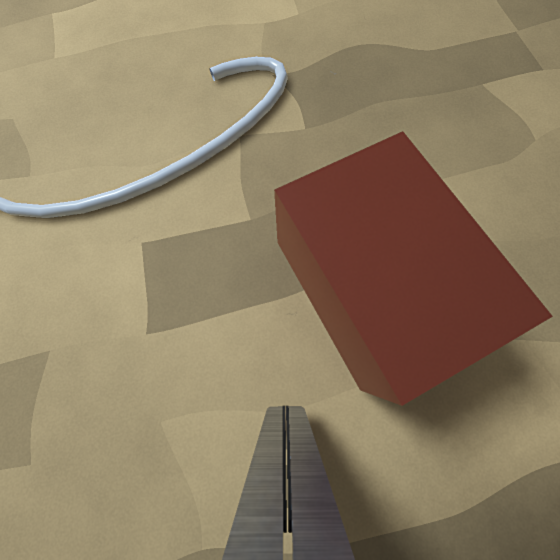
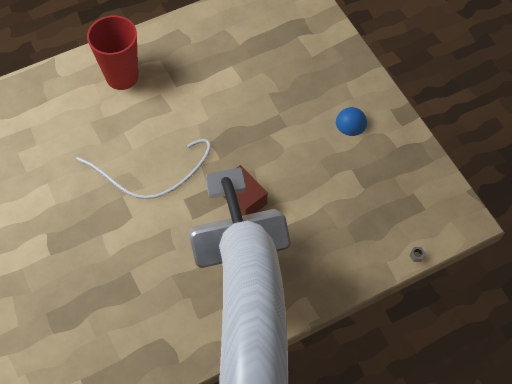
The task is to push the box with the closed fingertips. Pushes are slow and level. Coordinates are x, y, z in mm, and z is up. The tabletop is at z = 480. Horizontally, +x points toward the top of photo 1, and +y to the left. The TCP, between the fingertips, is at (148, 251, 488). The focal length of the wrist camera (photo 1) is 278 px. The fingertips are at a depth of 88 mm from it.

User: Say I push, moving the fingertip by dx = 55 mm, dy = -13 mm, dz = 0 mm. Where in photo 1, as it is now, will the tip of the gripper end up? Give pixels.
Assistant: (320, 248)

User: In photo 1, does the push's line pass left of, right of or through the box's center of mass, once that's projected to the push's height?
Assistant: Left of it

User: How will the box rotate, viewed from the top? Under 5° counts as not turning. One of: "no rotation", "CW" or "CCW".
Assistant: CW

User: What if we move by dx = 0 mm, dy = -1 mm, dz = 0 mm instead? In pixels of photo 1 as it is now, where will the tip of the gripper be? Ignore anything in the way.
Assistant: (289, 410)
